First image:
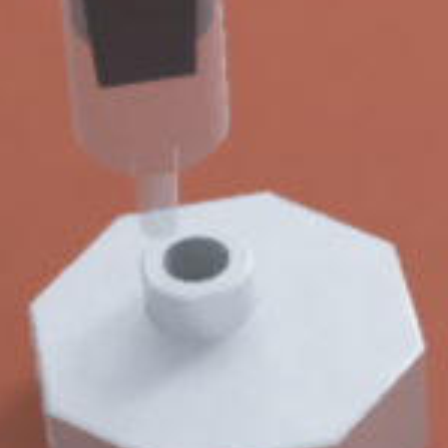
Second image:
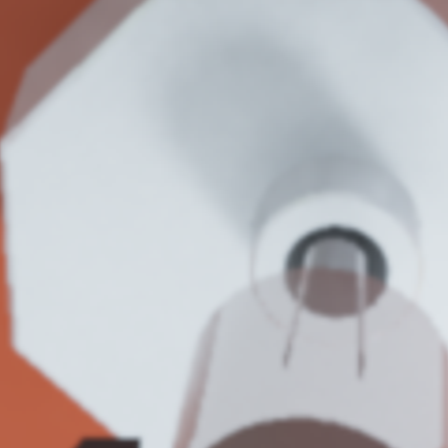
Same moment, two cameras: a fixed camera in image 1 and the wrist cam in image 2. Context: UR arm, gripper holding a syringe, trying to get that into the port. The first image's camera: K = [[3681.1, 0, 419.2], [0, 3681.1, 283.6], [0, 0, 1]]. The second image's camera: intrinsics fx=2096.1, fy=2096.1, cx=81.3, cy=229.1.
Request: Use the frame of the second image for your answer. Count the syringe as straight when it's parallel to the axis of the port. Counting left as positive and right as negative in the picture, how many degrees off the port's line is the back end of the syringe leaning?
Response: 3°

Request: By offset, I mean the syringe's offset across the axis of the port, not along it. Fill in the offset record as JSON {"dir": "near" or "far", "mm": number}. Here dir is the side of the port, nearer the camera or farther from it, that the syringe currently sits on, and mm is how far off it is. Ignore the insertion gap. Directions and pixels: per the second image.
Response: {"dir": "near", "mm": 4.1}
